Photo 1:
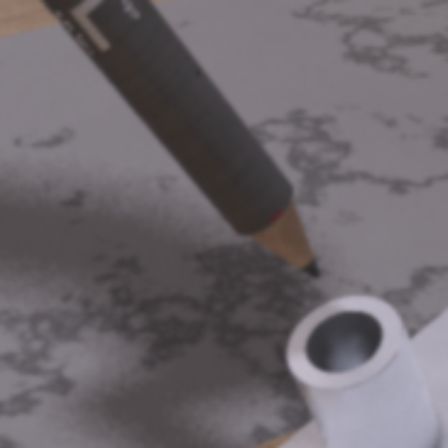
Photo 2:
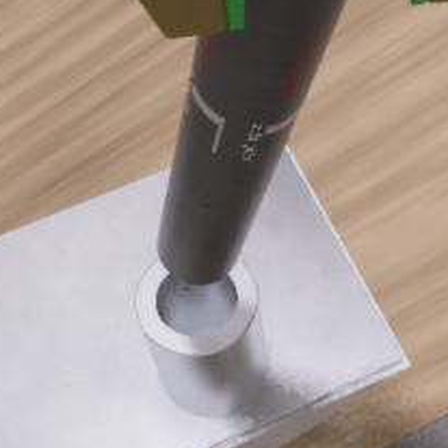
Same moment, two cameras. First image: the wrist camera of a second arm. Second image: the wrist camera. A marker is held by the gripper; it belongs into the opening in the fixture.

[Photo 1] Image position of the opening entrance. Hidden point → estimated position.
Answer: (343, 341)
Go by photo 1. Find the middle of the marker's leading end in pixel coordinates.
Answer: (317, 275)
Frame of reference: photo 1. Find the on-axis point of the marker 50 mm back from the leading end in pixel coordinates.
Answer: (197, 127)
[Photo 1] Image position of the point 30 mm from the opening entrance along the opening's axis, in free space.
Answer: (309, 260)
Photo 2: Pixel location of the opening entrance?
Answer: (196, 298)
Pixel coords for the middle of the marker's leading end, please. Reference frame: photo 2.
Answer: (186, 286)
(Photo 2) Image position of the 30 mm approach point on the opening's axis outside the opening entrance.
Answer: (179, 235)
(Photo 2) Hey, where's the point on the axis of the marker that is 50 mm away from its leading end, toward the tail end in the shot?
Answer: (214, 192)
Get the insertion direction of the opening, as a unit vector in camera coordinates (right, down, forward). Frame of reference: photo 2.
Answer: [0.00, 0.41, 0.91]
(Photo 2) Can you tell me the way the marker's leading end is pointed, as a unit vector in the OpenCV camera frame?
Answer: [-0.23, 0.28, 0.93]
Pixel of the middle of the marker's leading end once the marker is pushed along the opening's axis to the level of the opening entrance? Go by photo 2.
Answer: (195, 322)
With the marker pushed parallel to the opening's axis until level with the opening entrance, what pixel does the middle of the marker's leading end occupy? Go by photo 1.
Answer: (337, 324)
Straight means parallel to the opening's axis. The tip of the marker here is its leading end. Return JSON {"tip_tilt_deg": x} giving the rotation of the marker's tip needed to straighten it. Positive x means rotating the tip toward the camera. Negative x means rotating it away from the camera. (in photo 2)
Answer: {"tip_tilt_deg": 10.8}
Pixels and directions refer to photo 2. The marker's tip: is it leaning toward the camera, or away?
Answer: away
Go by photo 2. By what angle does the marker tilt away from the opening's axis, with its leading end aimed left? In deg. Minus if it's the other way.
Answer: 10.5
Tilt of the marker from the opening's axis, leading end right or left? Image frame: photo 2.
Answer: Left
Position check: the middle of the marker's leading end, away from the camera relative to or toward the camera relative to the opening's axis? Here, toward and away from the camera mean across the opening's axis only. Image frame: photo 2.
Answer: Toward
